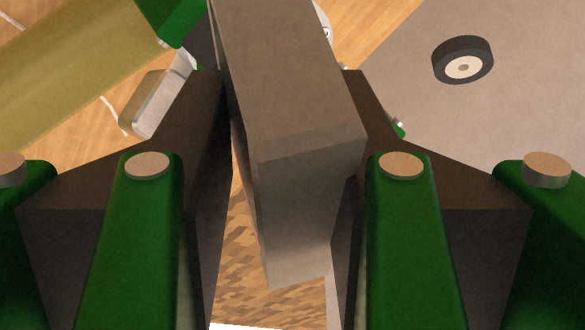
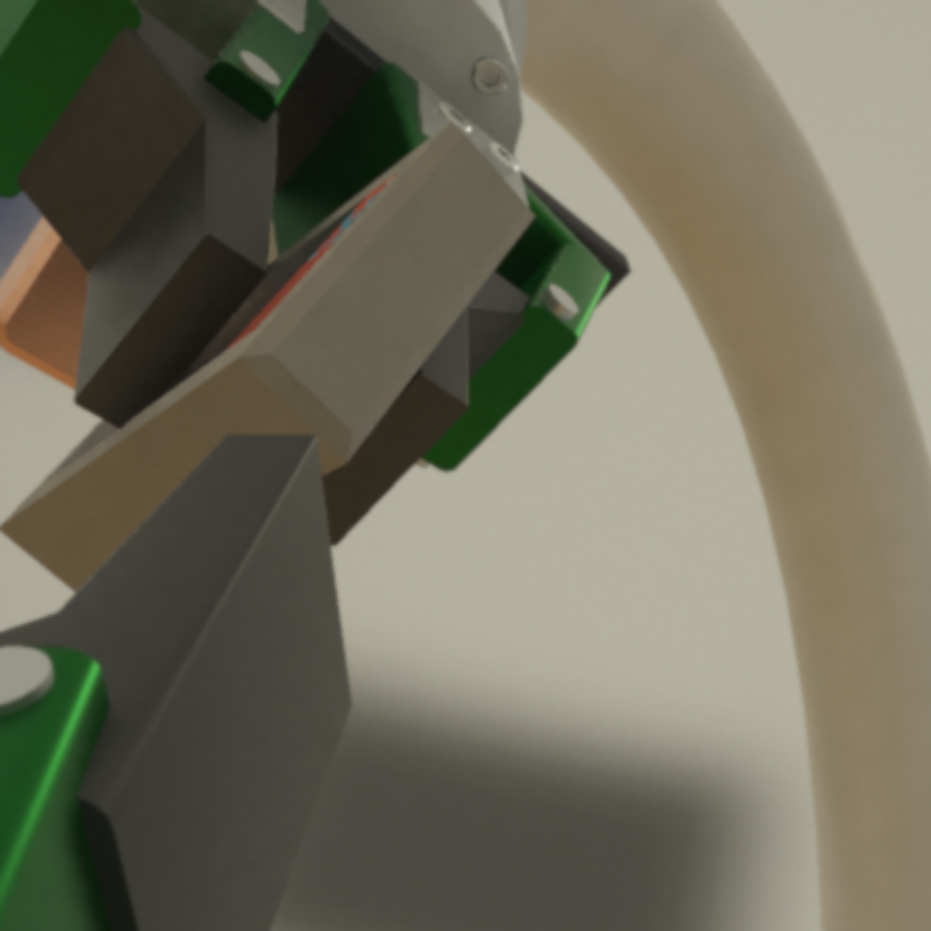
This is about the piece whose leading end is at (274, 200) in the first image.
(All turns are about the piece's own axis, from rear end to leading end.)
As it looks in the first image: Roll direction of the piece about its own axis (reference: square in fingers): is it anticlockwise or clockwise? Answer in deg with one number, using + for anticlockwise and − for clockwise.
+15.2
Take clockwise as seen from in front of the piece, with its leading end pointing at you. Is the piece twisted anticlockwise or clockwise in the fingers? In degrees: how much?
clockwise, 15.2°
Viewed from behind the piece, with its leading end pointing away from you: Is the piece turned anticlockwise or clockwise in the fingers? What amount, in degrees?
anticlockwise, 15.2°
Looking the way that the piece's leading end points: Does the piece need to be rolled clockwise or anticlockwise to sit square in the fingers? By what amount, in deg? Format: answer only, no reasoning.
clockwise, 15.2°
